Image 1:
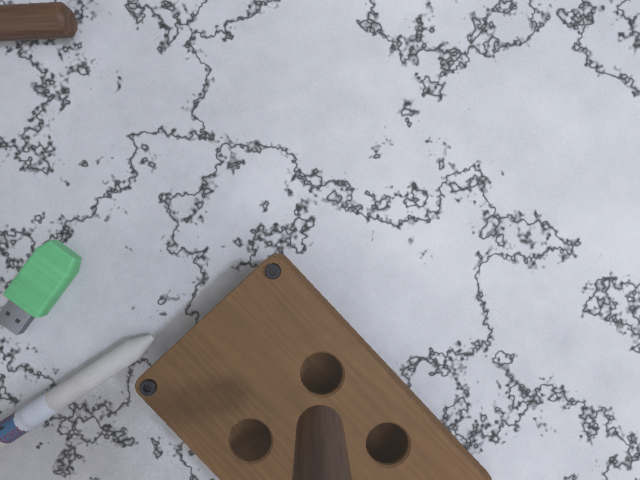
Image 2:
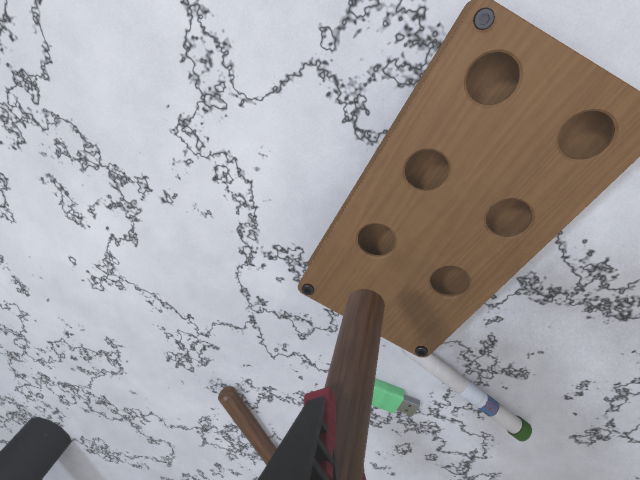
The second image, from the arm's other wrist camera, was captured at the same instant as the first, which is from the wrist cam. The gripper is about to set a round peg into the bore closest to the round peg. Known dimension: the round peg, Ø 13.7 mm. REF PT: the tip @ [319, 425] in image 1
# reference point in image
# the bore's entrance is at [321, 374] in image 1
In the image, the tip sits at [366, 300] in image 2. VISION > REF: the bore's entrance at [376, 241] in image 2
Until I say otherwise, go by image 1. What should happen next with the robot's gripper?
It's lined up and straight, so slide it straight in.
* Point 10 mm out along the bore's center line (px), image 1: [321, 384]
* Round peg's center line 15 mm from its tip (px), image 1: [320, 453]
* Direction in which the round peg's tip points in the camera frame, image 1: [-0.02, -0.01, 1.00]
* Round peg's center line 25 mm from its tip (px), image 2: [356, 350]
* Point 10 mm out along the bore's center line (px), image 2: [373, 253]
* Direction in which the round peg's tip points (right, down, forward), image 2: [0.22, -0.50, 0.84]
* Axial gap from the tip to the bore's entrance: 41.1 mm
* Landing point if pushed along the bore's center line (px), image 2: [377, 243]
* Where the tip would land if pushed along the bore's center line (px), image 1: [318, 375]
